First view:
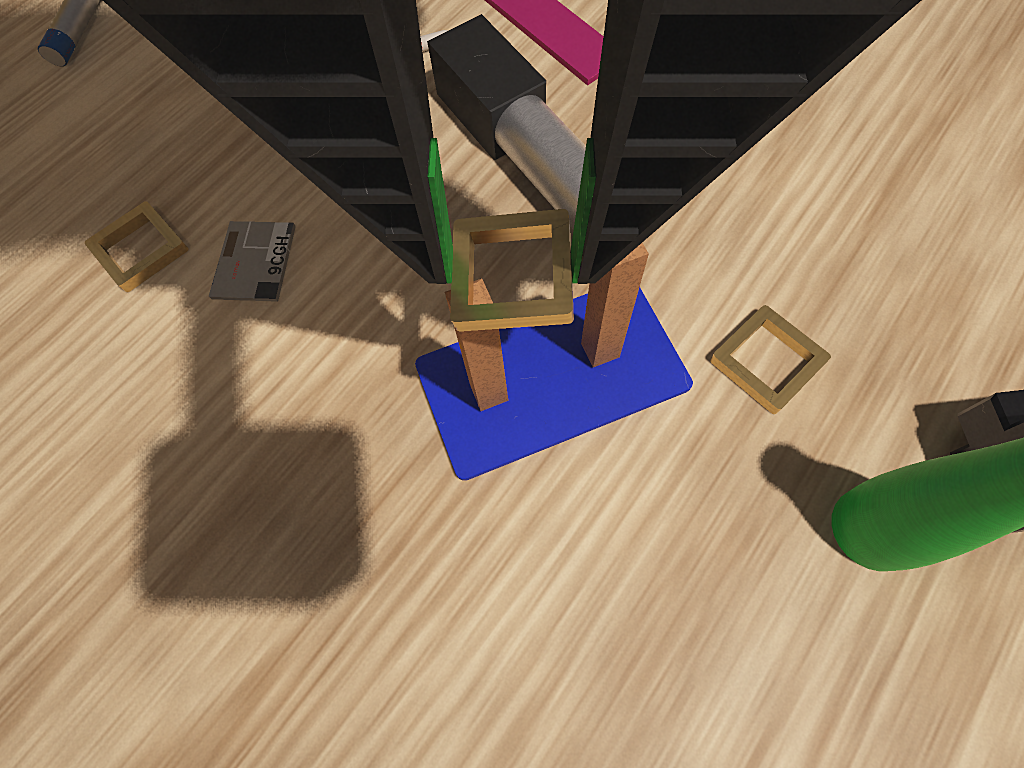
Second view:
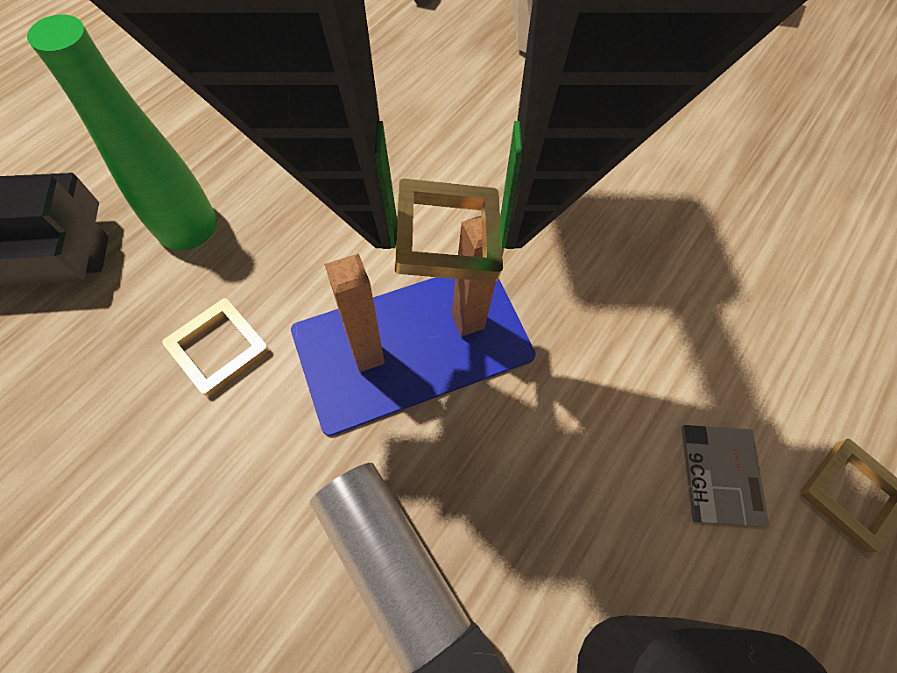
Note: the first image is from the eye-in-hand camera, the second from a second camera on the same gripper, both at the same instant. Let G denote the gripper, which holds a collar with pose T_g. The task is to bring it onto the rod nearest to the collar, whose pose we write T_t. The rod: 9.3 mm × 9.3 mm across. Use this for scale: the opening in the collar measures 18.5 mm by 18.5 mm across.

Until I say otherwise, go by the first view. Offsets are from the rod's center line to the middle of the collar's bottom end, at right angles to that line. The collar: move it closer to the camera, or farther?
Closer
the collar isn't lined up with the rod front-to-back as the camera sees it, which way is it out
back, away from the camera
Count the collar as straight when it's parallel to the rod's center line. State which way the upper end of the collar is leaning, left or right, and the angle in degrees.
Left, 7 degrees
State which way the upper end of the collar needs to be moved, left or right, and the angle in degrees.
Right, 7 degrees
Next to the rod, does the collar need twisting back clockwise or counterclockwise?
counterclockwise
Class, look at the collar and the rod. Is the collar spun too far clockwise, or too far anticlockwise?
clockwise
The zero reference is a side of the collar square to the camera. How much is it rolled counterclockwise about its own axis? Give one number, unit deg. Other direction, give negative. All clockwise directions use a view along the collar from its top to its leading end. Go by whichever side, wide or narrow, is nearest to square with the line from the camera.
-14
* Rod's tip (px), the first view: x=469, y=297
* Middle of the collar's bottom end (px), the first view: x=513, y=275
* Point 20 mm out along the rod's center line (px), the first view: x=458, y=245
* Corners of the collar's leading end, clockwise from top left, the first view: x=458, y=231, x=569, y=221, x=574, y=324, x=455, y=332
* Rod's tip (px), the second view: x=484, y=227
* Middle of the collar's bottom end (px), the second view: x=446, y=235
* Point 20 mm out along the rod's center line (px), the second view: x=493, y=176
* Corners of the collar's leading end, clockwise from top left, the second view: x=398, y=190, x=494, y=200, x=498, y=282, x=394, y=274
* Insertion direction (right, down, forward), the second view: [-0.04, 0.41, 0.91]
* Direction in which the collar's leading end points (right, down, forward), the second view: [-0.15, 0.43, 0.89]
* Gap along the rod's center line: 0.0020 m
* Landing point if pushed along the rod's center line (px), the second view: x=446, y=239
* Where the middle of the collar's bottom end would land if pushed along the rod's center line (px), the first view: x=514, y=280
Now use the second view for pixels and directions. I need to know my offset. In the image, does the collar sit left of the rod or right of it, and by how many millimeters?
Left of it, 9.5 mm
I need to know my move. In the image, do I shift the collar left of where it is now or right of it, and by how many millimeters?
Right of it, 9.5 mm
